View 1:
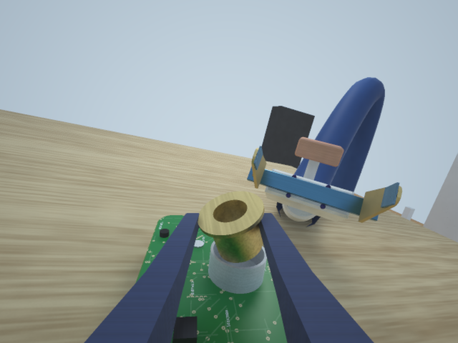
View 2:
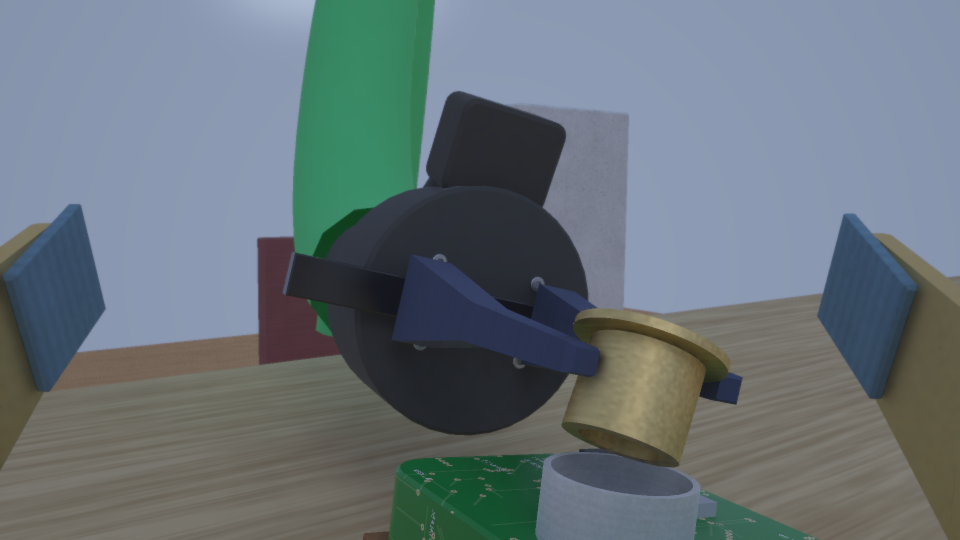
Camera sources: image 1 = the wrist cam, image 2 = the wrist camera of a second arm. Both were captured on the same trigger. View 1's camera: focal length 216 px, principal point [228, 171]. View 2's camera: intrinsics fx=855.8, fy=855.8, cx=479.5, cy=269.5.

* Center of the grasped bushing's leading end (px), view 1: [240, 243]
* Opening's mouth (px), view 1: [238, 250]
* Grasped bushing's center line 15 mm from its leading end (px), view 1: [233, 222]
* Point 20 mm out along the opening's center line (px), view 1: [243, 216]
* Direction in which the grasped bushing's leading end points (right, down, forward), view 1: [0.24, 0.87, 0.44]
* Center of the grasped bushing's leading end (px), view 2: [619, 445]
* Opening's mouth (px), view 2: [620, 473]
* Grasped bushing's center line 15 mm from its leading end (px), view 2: [640, 376]
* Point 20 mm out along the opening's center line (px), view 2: [633, 374]
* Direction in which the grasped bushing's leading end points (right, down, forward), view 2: [-0.35, 0.89, -0.30]
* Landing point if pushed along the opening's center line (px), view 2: [616, 470]
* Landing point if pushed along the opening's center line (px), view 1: [238, 252]
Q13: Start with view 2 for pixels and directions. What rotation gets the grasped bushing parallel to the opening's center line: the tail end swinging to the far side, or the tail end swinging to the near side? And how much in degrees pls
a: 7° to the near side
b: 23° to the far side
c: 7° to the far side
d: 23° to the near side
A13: d
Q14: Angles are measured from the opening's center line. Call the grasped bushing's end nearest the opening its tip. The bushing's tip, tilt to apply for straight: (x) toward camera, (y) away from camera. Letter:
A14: y
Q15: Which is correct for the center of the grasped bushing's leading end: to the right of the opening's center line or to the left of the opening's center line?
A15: Left
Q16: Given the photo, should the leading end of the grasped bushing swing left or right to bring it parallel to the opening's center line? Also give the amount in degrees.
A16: 10° right
